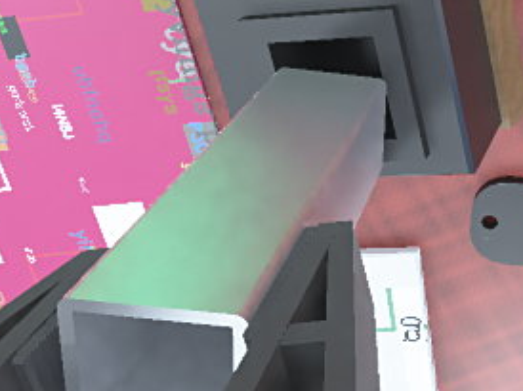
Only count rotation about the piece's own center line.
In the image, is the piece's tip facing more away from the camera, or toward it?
away

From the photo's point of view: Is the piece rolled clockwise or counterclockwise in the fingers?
clockwise

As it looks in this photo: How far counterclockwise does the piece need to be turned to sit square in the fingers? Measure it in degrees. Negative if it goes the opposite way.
15
